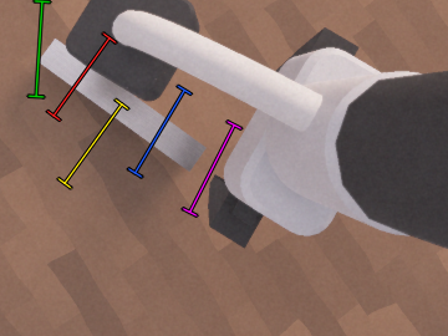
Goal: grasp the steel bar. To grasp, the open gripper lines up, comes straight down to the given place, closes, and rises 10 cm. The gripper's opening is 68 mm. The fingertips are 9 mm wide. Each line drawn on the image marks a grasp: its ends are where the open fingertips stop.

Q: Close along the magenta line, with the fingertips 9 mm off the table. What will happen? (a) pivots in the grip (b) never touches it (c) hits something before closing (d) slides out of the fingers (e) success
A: b
